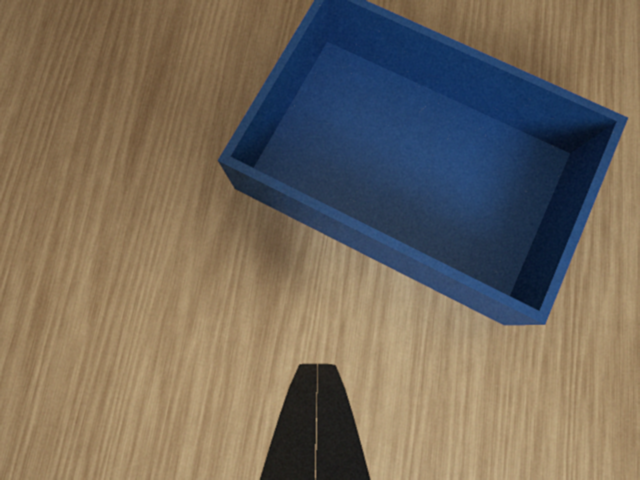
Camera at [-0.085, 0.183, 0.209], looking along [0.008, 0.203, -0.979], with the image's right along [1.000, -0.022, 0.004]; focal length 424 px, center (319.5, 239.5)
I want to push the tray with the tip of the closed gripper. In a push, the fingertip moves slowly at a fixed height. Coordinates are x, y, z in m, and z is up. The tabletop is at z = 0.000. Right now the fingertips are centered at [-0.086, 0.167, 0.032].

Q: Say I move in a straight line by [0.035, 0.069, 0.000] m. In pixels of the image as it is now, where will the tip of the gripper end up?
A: [393, 201]

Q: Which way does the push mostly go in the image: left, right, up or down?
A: up

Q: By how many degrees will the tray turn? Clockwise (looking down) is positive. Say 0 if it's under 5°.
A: 0

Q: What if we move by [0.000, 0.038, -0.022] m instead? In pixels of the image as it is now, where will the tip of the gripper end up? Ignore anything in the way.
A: [315, 279]

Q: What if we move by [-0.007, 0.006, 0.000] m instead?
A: [299, 353]
